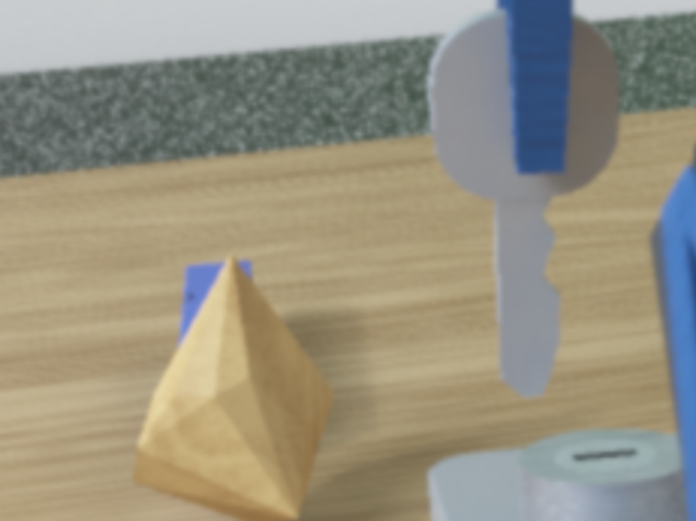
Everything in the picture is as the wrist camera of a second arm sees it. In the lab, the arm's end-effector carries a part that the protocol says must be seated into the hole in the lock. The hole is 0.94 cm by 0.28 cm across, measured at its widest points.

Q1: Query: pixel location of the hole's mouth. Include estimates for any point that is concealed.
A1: (605, 455)

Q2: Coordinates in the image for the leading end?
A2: (531, 393)

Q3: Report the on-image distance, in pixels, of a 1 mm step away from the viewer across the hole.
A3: 2.2

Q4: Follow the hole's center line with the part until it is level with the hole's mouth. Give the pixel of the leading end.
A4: (535, 464)

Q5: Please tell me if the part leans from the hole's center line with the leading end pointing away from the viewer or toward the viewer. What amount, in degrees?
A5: away, 9°

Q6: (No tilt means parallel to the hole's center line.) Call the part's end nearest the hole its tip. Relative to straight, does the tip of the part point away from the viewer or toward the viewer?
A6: away

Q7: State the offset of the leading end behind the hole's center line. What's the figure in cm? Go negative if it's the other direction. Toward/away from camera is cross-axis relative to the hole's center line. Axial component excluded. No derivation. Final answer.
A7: -0.26

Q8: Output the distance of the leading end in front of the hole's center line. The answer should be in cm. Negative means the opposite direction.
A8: +0.26

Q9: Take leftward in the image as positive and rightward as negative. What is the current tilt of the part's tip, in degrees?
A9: 2°

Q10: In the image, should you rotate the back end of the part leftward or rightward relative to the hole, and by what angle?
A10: Leftward, 2°

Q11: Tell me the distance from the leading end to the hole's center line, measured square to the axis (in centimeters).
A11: 1.06 cm
